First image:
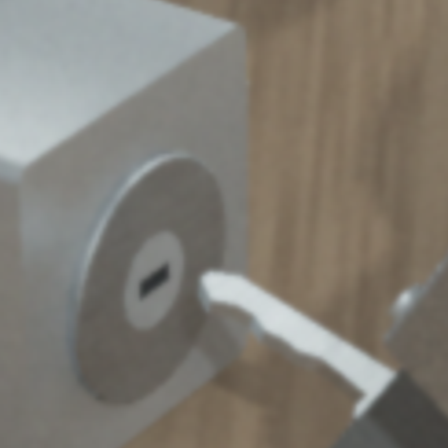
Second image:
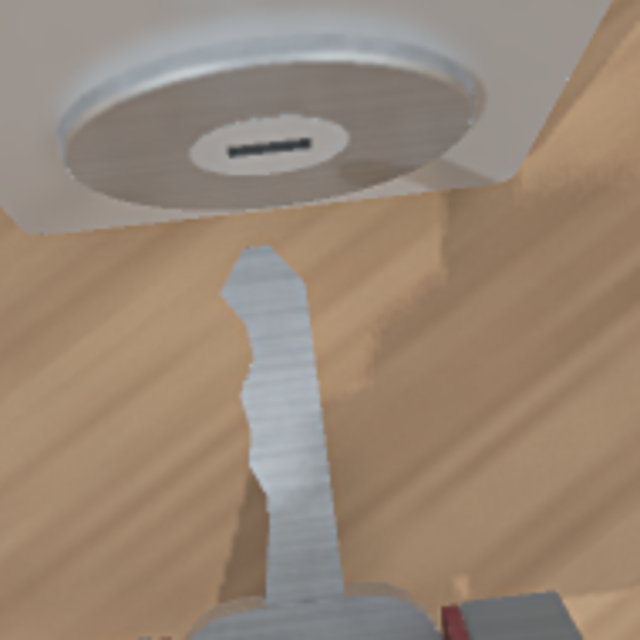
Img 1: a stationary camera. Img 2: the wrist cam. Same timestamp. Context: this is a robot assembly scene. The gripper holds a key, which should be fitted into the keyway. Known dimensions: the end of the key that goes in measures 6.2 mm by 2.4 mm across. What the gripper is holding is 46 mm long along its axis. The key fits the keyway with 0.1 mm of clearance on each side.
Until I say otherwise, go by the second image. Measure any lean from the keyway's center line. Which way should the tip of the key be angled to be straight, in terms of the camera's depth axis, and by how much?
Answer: Away from the camera, 16°
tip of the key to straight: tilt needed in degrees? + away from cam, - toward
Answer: +16°
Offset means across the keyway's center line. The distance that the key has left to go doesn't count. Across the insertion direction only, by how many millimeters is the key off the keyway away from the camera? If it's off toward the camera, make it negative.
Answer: -3.4 mm
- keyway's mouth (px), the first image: (154, 280)
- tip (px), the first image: (203, 283)
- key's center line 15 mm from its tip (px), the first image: (304, 346)
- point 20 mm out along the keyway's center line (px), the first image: (290, 328)
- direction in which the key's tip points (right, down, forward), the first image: [-0.82, -0.54, 0.20]
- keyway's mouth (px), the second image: (269, 147)
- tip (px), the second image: (256, 247)
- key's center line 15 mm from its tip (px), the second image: (282, 451)
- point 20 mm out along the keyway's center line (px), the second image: (299, 405)
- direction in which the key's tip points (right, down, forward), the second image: [-0.13, -0.99, -0.07]
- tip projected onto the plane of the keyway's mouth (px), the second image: (243, 134)
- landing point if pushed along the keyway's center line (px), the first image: (144, 262)
